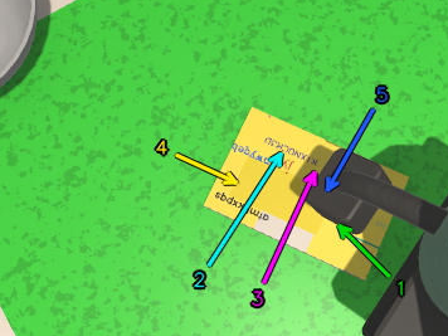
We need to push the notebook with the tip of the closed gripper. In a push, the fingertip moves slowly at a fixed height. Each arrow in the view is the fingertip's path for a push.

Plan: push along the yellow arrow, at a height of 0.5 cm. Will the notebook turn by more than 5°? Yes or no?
No
